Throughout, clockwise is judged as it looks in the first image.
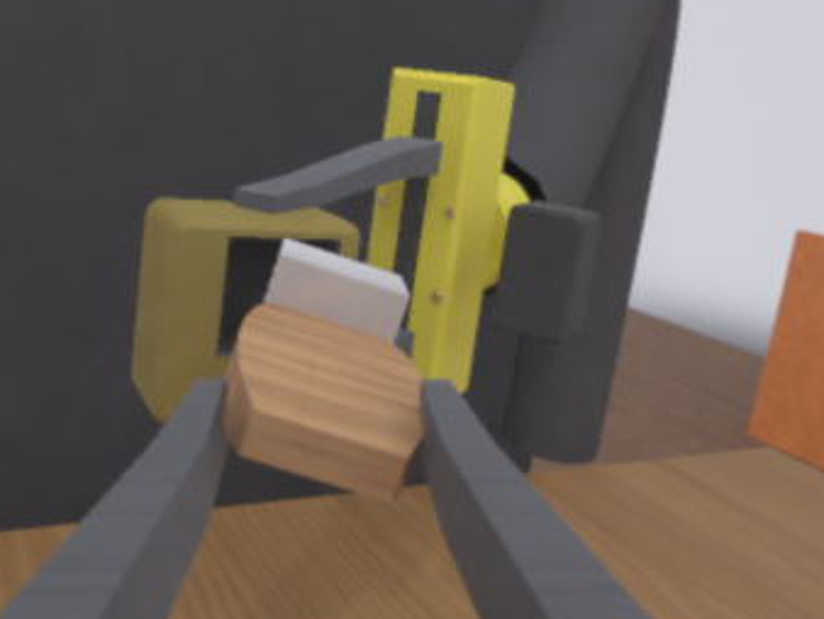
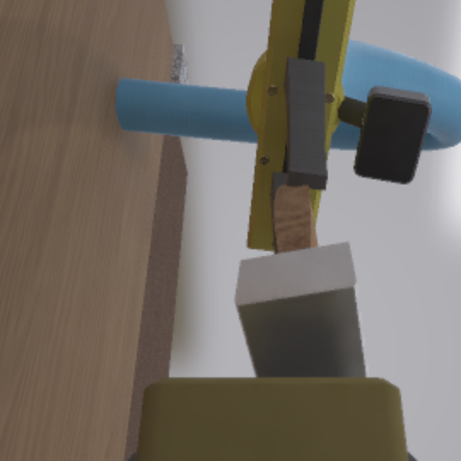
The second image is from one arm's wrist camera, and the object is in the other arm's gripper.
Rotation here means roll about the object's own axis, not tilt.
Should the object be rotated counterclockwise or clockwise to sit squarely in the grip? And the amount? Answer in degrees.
Counterclockwise, 18°
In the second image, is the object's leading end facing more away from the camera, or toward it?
Toward
